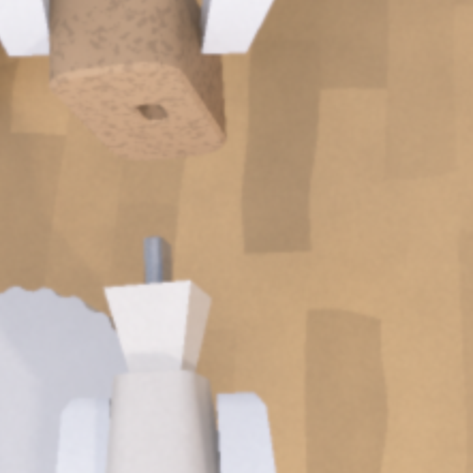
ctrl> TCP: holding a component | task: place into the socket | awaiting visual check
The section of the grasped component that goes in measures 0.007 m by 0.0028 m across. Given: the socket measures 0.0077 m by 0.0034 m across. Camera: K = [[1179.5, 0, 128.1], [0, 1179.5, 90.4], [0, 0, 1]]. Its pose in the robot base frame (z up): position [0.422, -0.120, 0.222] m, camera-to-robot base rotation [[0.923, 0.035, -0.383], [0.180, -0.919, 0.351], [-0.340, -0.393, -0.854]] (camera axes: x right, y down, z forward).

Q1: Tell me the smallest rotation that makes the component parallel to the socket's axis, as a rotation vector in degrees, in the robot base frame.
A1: [0, 0, 0]

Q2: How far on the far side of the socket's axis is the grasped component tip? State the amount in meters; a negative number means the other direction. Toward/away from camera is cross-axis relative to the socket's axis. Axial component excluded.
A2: +0.003

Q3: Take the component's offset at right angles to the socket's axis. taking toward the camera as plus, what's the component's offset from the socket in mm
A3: -3 mm

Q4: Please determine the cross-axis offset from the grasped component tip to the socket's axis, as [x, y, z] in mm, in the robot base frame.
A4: [1.1, 0.0, 3.2]

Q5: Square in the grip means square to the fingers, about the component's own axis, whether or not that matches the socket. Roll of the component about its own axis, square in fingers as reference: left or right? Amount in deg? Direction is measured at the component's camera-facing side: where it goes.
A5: Left, 12 deg

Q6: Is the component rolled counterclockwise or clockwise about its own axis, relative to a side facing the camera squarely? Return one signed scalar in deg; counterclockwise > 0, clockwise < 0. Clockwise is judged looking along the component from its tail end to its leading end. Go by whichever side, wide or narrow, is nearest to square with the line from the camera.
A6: +14

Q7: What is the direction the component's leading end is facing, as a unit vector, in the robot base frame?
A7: [-0.20, 0.98, 0.07]

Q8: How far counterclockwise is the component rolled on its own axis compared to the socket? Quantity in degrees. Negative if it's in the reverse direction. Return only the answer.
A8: 0

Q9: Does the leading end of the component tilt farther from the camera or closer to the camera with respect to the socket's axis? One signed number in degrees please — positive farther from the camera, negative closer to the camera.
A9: 0

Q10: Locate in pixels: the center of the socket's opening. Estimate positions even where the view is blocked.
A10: (152, 114)

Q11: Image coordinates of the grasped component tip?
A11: (157, 242)

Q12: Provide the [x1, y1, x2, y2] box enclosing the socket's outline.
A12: [136, 105, 168, 122]

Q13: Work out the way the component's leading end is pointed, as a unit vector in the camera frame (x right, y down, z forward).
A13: [-0.03, -0.93, 0.35]

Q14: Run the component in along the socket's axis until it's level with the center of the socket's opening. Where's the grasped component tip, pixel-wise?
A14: (152, 122)

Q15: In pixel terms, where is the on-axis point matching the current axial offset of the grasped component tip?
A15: (157, 236)
